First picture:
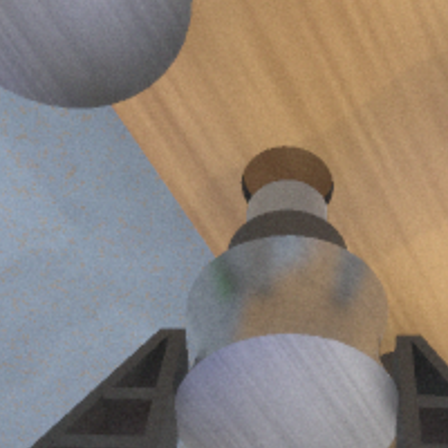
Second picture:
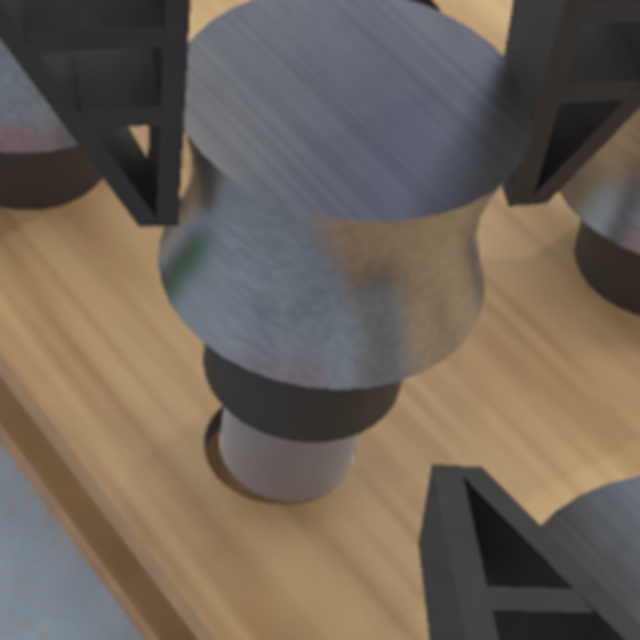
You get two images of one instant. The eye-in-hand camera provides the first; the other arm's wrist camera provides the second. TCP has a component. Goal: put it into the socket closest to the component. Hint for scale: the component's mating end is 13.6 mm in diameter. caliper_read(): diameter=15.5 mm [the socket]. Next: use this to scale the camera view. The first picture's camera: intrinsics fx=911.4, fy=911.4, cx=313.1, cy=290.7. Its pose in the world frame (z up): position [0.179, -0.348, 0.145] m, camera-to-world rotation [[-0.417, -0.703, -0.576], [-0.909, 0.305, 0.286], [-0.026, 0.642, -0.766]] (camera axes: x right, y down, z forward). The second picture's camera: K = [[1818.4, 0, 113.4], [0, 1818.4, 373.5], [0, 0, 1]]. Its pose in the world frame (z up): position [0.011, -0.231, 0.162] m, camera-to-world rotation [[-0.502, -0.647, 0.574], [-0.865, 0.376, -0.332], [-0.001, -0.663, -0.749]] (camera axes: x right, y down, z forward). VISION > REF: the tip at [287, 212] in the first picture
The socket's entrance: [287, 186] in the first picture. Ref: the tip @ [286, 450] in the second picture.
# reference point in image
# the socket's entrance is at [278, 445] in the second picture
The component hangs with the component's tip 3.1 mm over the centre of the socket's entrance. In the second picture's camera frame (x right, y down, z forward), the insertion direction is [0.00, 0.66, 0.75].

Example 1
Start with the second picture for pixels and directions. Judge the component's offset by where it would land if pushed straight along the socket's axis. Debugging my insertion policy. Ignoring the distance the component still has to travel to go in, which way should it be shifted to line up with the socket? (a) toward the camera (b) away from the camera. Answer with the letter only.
b

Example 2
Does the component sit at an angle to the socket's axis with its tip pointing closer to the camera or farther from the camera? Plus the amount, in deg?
Closer, 0.5°

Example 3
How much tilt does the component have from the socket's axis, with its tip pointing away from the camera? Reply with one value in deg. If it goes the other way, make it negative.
-0.5
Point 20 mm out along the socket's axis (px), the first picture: [281, 259]
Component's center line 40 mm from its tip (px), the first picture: [287, 384]
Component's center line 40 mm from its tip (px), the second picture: [342, 151]
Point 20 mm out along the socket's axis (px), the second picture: [292, 312]
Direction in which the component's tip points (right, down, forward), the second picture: [-0.05, 0.66, 0.75]
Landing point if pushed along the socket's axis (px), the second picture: [284, 469]
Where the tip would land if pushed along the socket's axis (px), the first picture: [288, 201]
